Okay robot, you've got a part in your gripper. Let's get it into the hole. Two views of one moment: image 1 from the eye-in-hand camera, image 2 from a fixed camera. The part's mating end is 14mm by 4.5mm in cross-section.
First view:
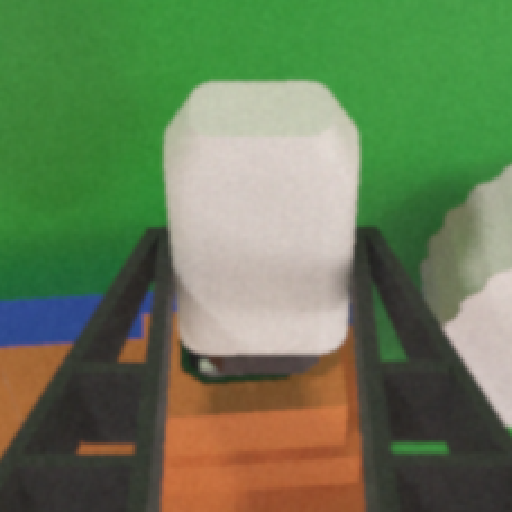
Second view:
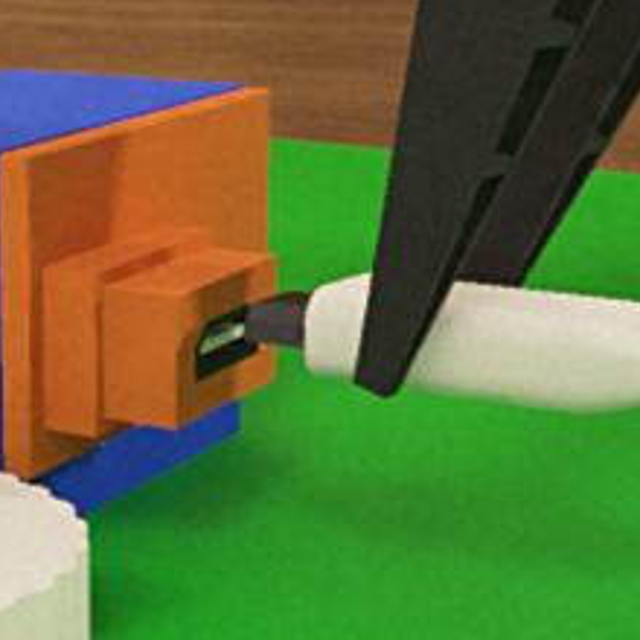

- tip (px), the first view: (263, 359)
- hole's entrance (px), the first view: (243, 359)
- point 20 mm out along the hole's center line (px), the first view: (241, 270)
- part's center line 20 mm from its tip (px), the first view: (262, 266)
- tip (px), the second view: (270, 313)
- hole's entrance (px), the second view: (228, 339)
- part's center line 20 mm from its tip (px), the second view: (428, 333)
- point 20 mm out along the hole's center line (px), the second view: (379, 361)
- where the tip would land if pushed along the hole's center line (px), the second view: (219, 306)
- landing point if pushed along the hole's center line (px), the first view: (263, 388)

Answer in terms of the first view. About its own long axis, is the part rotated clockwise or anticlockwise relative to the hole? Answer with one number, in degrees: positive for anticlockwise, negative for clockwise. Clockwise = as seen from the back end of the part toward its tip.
-4

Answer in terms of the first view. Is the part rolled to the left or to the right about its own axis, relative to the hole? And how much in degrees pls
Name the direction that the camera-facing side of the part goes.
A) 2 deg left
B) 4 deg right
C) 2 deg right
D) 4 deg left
D

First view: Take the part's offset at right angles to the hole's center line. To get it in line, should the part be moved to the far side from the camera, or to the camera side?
To the far side from the camera, 4.5 mm.

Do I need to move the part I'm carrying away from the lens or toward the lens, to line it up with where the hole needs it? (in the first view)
I need to move it away from the lens.
